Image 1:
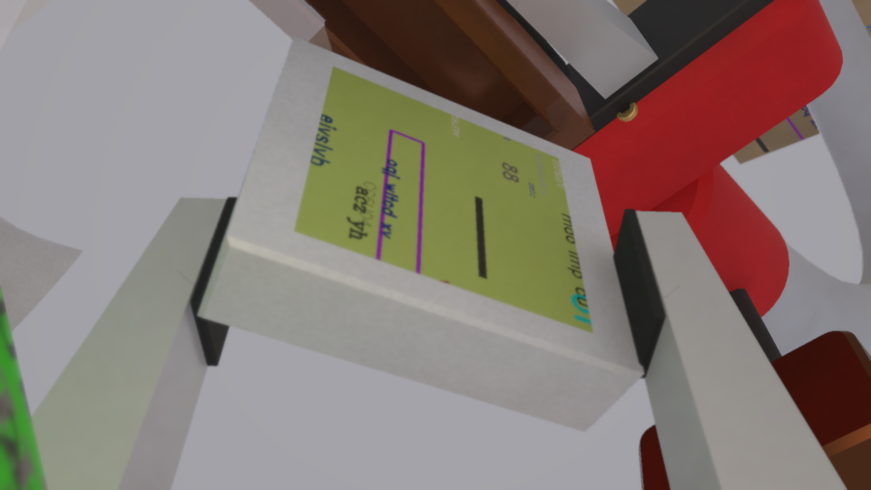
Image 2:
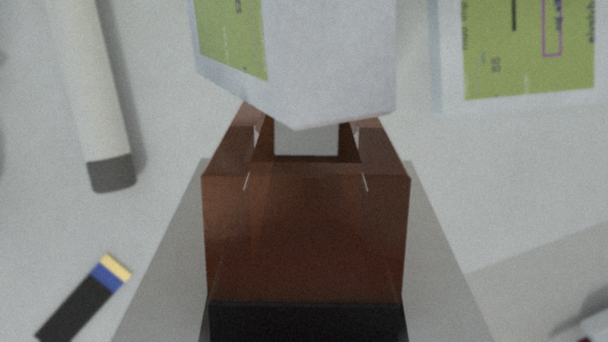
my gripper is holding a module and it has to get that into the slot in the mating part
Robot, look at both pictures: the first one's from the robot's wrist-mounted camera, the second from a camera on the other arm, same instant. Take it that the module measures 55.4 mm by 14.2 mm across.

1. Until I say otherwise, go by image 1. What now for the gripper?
Swing the module's back end 3° right and 3° towards the camera, pivoting on its leading end. Twist it 23° clockwise, as seen from its back end. Move the module 1.5 mm left and 11.3 mm towards the camera. Then push it straight in.

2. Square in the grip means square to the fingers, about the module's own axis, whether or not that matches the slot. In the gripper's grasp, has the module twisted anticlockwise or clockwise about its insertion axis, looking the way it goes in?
Clockwise
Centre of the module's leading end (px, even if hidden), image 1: [433, 131]
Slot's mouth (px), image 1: [418, 56]
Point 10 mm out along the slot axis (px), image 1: [420, 82]
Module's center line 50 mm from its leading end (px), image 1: [428, 346]
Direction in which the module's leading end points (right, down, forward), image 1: [0.01, -0.66, 0.75]
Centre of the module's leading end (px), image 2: [271, 90]
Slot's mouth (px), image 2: [306, 113]
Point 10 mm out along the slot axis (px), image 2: [307, 59]
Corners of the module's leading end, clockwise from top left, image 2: [200, 75], [258, 68], [388, 114], [294, 130]
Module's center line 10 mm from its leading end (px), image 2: [266, 28]
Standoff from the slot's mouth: 6.2 mm
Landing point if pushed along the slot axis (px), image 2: [271, 126]
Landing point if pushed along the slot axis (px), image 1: [431, 114]

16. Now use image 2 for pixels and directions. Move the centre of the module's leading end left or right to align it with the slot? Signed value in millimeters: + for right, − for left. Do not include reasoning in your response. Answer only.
6.2

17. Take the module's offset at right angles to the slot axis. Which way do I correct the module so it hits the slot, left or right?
right
